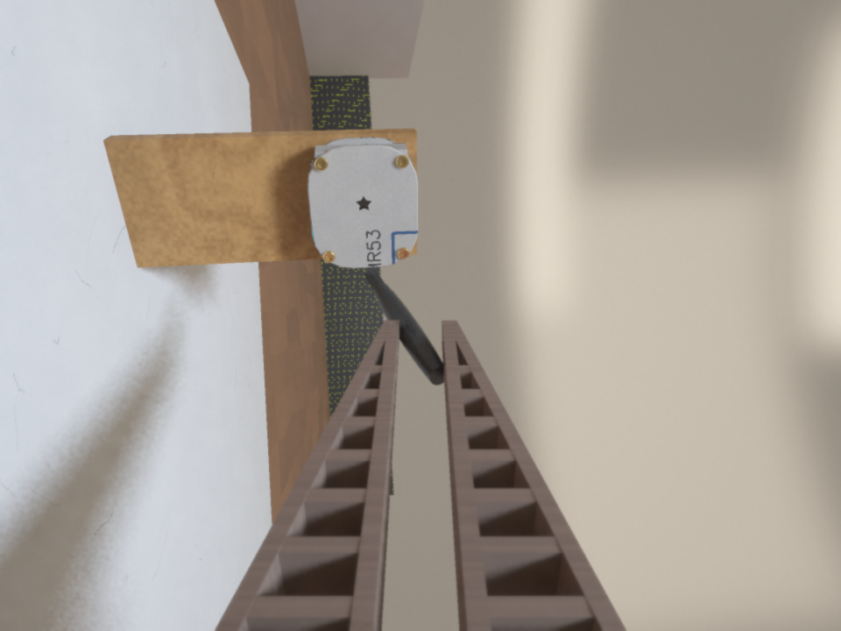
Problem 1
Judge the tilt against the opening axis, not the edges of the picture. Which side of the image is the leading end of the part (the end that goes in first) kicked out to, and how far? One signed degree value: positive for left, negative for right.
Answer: 15°
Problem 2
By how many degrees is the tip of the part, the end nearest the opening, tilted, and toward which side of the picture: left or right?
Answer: 15° to the left
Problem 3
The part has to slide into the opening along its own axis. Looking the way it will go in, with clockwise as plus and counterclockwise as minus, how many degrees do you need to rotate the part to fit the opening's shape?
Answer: +15°
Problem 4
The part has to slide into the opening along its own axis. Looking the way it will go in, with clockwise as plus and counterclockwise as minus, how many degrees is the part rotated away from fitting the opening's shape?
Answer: -15°
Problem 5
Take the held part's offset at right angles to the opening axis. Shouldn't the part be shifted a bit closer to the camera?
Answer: Yes
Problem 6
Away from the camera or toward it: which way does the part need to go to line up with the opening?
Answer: toward
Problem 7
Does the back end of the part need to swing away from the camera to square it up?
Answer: No
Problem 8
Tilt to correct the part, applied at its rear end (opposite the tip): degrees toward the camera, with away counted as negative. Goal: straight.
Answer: 6°
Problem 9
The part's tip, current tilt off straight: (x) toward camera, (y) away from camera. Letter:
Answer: x
